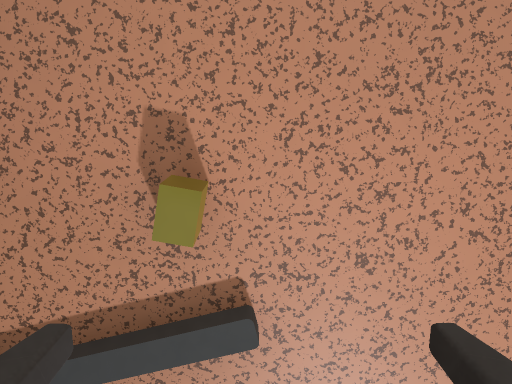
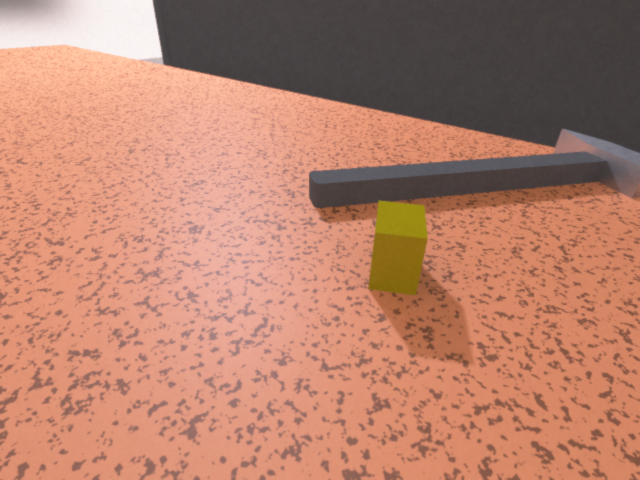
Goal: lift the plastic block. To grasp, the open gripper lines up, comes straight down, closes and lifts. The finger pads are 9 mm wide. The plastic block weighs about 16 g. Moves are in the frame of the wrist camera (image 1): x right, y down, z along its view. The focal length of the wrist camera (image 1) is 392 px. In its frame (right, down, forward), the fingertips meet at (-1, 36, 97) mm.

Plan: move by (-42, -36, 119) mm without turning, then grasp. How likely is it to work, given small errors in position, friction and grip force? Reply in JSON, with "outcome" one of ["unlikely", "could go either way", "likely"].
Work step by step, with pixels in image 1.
Open fingertips: (97, 190) and (257, 190)
Their height above the table: 4 mm
Way in: clear.
The fingers overlap it by 25 mm from their tips.
Width at the pads: 20 mm
Once gripped, the pads press on it head-on.
Weight: about 16 g
Center of mass: (181, 209), 8 mm horizontally from the middle of where it's gripped
The pads can hold that.
Answer: {"outcome": "likely"}
